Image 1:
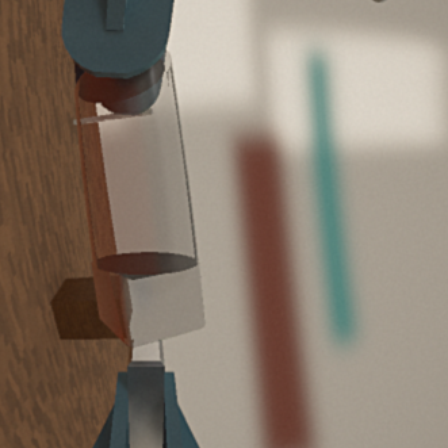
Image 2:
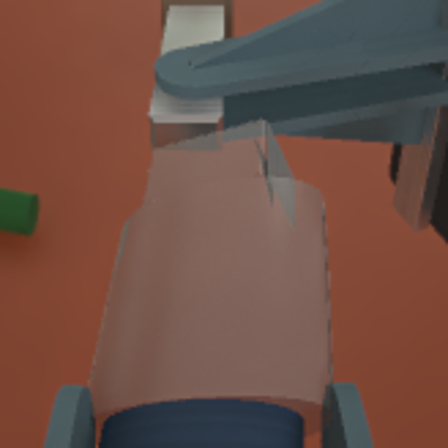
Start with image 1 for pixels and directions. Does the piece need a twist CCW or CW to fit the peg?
It needs a 22° twist CW.

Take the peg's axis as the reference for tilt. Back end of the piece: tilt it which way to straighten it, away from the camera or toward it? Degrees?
Toward the camera, 3°

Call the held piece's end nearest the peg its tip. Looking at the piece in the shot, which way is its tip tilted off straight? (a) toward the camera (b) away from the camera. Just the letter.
a

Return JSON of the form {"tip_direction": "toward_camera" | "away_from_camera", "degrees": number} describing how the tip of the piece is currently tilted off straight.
{"tip_direction": "toward_camera", "degrees": 3}

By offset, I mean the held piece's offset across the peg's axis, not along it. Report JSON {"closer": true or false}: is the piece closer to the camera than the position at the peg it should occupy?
{"closer": true}

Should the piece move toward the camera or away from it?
away

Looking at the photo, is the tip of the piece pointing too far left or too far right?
It's pointing too far right.

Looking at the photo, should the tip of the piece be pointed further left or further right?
It should be pointed further left.

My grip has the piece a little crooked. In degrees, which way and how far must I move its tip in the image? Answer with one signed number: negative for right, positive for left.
7°

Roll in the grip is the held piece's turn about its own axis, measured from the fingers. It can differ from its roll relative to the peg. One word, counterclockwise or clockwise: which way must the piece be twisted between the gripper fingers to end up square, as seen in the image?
clockwise

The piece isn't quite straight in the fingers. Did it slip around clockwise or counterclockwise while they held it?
It slipped around counterclockwise, 23 degrees.

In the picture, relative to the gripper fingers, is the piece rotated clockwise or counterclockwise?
It's rotated counterclockwise.
